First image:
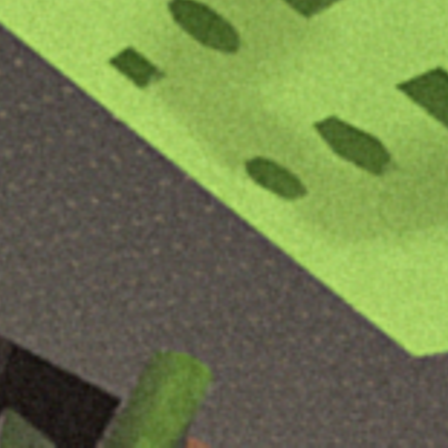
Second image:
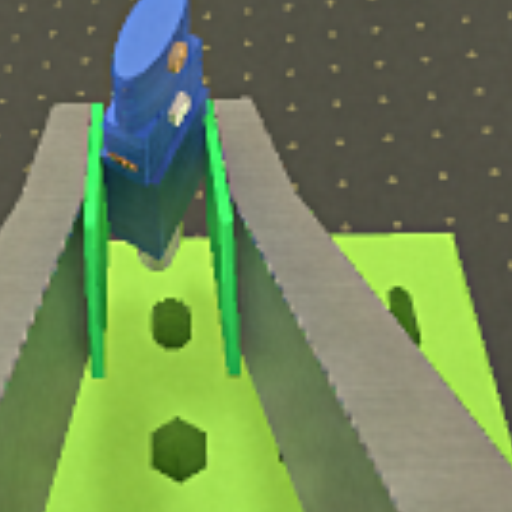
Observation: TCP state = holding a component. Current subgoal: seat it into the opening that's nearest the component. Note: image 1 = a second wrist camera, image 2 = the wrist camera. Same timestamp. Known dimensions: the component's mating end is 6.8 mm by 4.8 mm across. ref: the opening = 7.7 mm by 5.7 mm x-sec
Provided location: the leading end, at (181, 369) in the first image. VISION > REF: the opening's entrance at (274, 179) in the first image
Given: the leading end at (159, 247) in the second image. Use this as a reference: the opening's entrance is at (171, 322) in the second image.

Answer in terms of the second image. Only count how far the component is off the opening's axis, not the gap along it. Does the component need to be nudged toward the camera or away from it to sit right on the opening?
Away from it
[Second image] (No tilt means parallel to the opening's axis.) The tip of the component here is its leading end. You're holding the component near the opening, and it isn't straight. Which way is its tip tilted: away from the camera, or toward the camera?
away
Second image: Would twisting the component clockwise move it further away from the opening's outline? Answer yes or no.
Yes
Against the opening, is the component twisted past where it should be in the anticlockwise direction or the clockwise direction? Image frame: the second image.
clockwise
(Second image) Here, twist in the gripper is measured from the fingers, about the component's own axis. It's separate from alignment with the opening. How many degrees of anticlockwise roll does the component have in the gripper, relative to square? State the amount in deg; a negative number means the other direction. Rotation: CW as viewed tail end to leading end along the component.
-30
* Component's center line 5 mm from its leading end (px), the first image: (157, 415)
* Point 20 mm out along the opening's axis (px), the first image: (162, 357)
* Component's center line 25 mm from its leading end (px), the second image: (156, 159)
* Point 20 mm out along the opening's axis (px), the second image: (167, 228)
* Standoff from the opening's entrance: 20.7 mm
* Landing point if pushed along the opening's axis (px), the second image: (164, 345)
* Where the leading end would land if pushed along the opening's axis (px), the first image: (298, 181)
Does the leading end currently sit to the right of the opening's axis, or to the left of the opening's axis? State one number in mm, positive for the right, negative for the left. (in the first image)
1.9
